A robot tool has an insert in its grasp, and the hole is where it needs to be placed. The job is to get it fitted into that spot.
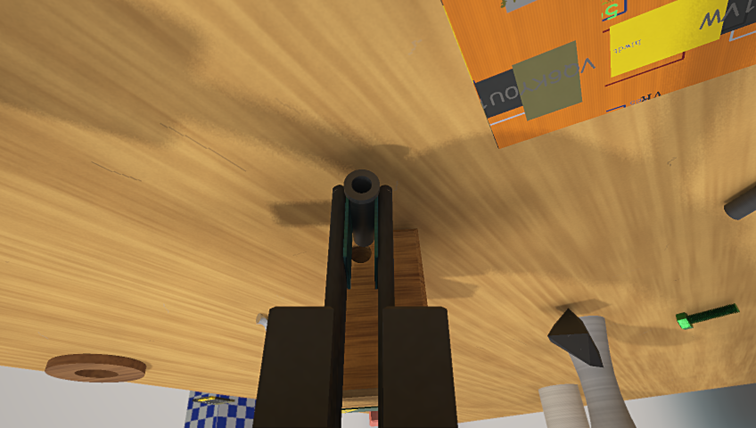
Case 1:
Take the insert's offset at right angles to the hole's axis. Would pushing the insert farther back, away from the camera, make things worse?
No
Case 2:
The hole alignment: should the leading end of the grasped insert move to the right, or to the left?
left
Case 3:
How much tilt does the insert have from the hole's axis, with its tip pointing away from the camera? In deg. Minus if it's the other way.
4
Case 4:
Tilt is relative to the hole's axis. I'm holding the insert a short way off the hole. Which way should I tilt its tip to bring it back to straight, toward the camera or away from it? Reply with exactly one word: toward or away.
toward
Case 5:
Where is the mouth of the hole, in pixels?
(360, 253)
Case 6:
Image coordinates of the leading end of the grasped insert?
(363, 237)
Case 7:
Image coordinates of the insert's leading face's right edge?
(374, 236)
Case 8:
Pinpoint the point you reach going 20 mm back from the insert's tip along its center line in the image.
(362, 206)
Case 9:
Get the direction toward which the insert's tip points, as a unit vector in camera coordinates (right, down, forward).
[-0.01, 0.48, 0.88]
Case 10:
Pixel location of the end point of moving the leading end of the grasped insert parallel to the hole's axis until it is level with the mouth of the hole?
(365, 260)
